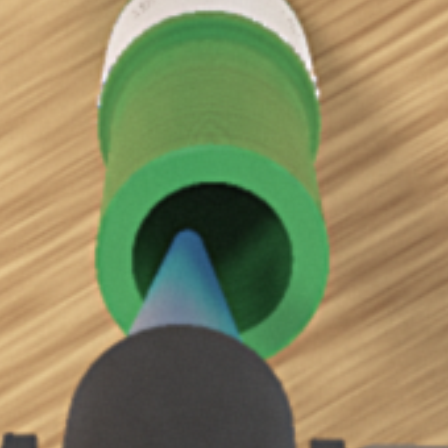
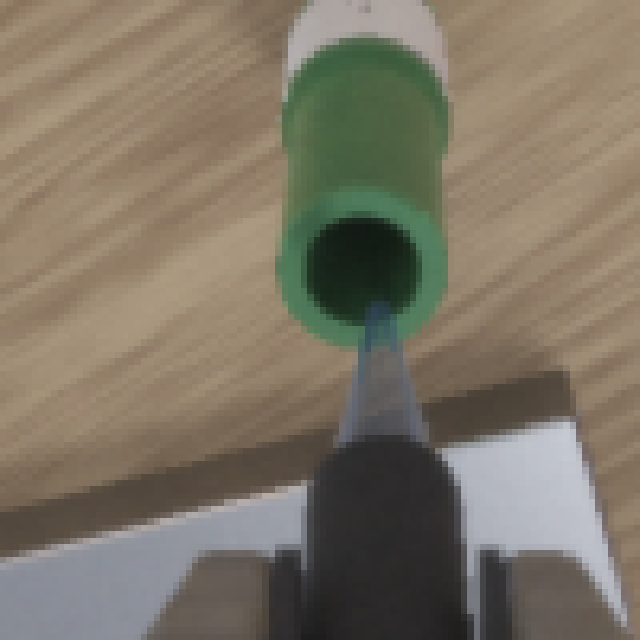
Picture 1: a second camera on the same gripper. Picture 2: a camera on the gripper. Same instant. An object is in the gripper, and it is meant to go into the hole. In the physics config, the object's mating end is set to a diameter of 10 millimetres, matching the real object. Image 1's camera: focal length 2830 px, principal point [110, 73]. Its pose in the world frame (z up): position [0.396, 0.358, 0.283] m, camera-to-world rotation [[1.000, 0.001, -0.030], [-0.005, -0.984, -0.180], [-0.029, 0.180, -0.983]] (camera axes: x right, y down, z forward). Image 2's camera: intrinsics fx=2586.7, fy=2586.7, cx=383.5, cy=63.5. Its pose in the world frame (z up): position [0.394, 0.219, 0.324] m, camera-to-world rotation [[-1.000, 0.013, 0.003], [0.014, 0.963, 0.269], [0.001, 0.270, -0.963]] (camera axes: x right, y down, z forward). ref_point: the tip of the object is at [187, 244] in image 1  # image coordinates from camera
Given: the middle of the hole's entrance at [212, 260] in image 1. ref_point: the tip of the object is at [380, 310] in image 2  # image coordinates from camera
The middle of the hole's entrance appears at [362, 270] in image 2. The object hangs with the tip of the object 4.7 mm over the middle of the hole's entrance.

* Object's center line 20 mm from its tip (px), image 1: [184, 319]
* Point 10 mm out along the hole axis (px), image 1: [213, 295]
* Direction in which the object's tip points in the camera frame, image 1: [0.04, -0.18, 0.98]
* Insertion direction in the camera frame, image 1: [0.03, -0.18, 0.98]
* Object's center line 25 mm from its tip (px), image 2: [382, 412]
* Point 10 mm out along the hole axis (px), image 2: [361, 307]
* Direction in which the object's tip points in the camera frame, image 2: [-0.01, -0.27, 0.96]
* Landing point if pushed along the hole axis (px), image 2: [380, 292]
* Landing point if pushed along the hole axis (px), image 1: [187, 229]
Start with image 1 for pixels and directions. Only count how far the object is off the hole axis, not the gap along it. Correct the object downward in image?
Yes
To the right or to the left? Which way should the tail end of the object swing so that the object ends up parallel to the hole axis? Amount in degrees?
0°
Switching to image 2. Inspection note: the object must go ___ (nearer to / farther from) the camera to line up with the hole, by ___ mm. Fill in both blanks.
Nearer to, 2 mm
